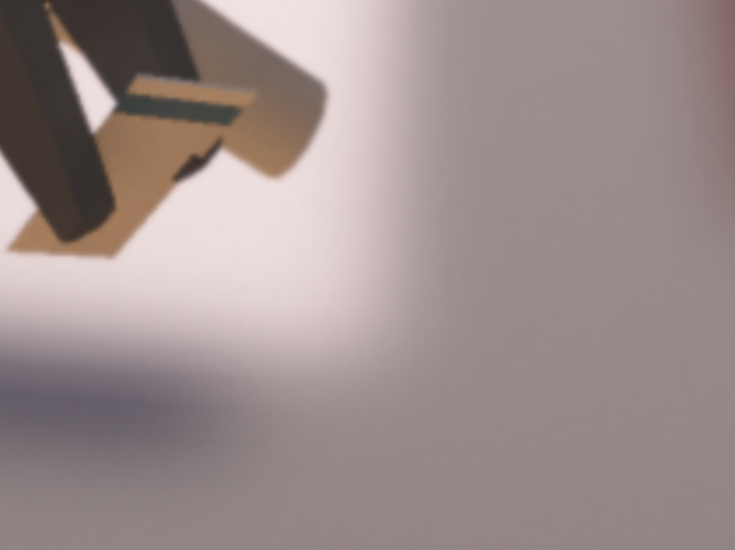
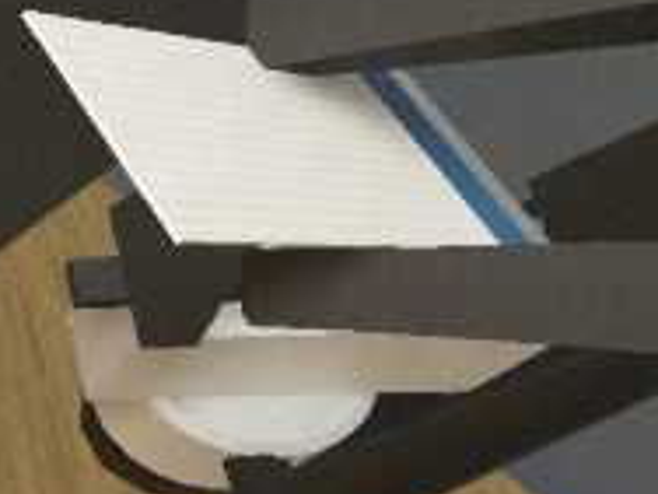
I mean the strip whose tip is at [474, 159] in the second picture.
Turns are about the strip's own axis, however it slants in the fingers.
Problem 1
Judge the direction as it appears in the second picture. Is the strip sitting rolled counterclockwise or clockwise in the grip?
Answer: Counterclockwise

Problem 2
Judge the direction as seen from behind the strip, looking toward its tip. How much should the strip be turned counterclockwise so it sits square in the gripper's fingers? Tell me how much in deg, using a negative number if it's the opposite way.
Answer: -30.5

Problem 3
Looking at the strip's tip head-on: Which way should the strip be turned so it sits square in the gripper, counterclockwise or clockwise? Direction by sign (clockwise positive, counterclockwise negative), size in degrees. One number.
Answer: -30.5

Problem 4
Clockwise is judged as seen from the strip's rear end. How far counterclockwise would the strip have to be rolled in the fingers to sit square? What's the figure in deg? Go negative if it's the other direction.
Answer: -30.5

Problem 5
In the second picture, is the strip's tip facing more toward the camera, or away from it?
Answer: Away
